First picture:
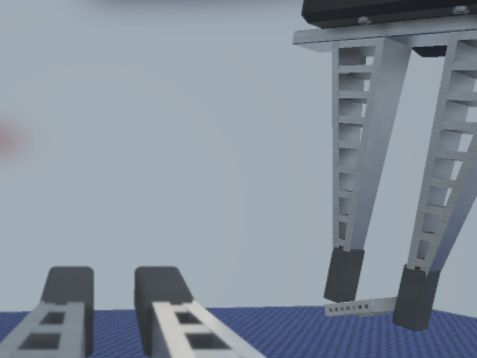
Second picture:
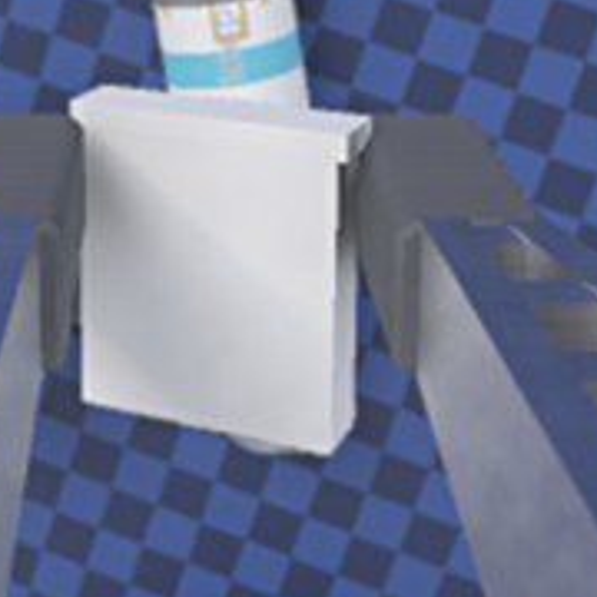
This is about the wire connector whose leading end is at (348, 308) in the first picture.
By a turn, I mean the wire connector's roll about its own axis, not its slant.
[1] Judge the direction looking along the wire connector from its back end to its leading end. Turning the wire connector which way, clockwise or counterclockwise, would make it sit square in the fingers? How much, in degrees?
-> 25.3° counterclockwise
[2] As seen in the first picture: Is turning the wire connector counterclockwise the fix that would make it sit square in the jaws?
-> no
